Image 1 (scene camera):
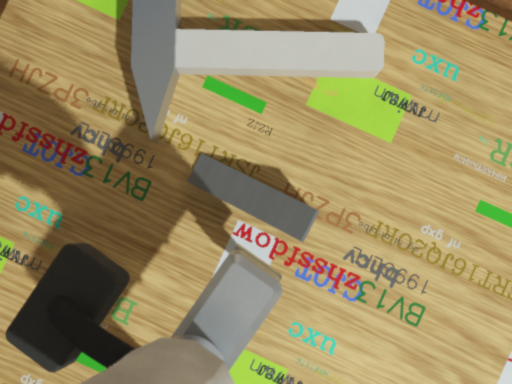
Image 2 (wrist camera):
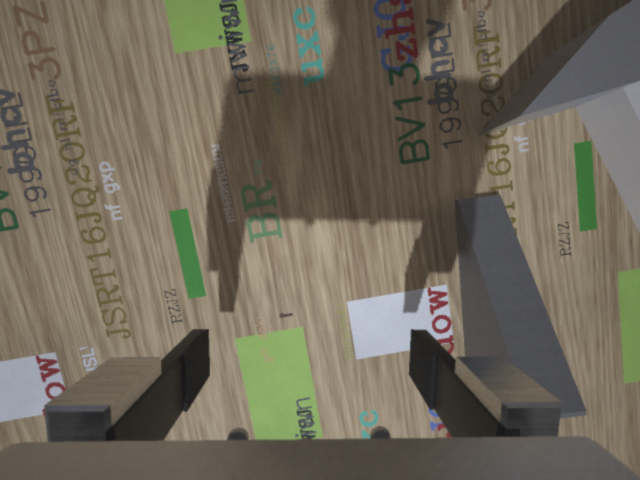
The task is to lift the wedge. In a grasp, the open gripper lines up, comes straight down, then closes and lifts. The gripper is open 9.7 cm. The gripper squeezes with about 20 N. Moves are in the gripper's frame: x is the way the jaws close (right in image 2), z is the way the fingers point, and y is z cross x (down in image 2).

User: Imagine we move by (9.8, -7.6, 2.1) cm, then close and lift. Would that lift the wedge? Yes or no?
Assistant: Yes
